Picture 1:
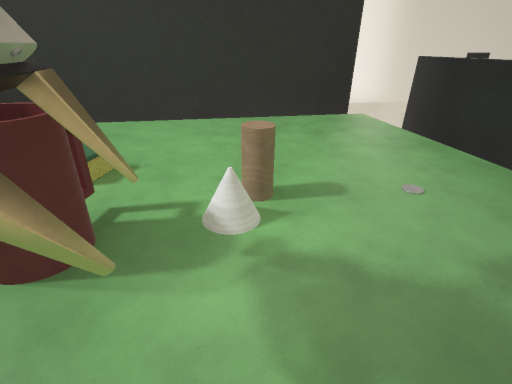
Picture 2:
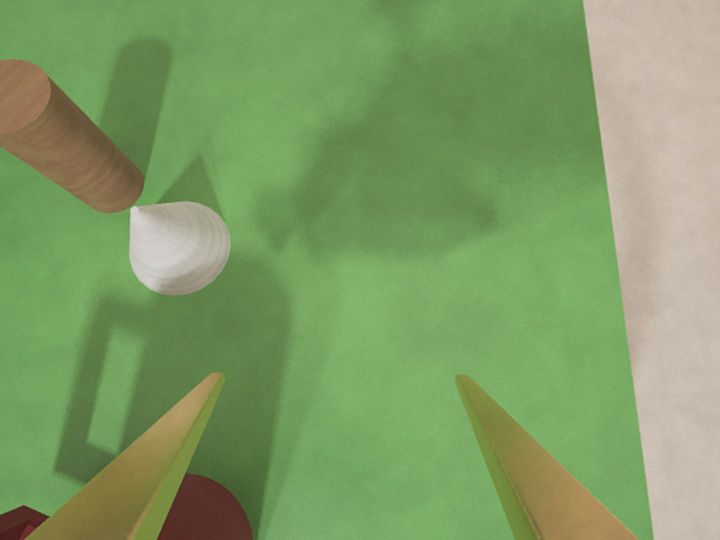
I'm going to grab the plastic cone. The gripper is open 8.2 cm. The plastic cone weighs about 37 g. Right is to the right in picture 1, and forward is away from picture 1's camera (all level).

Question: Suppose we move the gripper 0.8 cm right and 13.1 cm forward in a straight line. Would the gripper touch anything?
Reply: No
